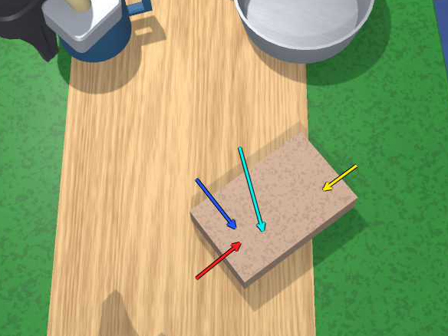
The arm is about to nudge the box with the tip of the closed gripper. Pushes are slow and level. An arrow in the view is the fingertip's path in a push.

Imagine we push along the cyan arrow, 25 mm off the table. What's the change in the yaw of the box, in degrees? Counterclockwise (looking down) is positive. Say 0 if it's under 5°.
31
